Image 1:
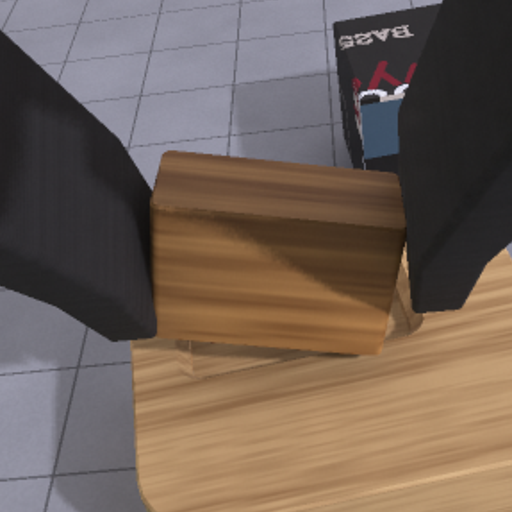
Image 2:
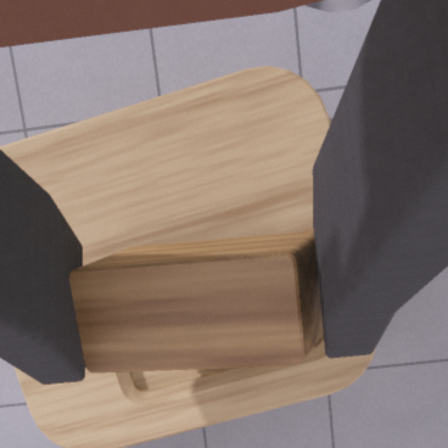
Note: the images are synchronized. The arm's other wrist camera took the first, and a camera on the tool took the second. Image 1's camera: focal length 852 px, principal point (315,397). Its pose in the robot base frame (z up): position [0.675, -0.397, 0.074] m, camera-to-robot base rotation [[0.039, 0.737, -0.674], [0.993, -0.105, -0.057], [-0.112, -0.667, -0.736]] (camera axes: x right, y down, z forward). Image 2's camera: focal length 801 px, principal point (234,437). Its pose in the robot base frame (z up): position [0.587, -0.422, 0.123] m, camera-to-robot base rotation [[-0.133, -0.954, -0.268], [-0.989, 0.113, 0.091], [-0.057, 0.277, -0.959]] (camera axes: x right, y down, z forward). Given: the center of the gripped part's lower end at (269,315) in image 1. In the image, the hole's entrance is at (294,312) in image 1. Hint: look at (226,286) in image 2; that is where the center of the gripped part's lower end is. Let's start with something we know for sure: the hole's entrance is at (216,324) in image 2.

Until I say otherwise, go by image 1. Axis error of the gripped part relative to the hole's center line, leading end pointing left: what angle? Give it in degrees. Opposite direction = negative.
+14
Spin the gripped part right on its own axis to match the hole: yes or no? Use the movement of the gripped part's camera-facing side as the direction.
yes
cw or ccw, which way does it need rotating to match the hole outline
ccw
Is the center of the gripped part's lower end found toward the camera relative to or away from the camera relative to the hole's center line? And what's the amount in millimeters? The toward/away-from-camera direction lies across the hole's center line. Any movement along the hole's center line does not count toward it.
toward, 6.6 mm
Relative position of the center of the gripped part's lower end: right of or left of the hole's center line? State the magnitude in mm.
left, 4.0 mm
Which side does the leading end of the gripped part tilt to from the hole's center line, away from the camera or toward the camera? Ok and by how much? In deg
toward, 3°
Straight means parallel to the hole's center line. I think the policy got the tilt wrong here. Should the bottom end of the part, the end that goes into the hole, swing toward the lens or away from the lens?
away
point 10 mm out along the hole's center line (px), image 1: (285,265)
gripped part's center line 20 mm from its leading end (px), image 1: (280,203)
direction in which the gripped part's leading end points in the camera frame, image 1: [-0.12, 0.73, 0.68]
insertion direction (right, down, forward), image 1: [0.11, 0.67, 0.74]
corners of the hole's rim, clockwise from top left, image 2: (104,303), (302,247), (327,346), (134,397)
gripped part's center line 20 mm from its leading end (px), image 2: (188,313)
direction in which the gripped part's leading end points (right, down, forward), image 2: [0.27, -0.37, 0.89]
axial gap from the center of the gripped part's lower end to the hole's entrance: 6.1 mm
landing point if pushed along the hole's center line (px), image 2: (228,283)
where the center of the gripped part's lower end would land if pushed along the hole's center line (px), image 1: (275,343)
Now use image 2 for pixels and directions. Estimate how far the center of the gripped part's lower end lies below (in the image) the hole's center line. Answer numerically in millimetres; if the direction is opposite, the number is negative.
-7.4
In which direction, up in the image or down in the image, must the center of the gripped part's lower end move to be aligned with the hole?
down
